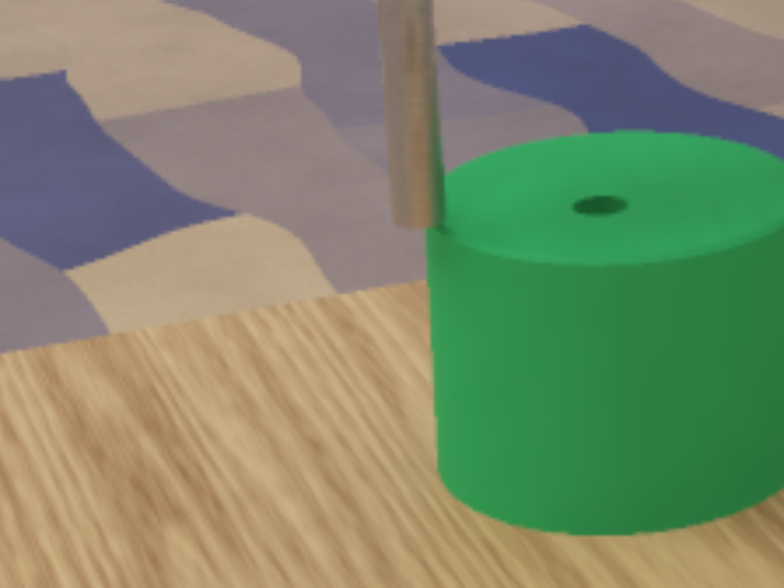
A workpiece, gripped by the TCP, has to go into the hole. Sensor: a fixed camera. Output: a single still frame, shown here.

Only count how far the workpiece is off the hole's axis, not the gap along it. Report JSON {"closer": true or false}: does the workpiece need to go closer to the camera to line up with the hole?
{"closer": false}

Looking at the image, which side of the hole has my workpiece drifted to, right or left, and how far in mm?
Left, 29.1 mm

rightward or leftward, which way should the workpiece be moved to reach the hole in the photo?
rightward

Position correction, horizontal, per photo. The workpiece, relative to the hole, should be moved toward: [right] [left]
Right
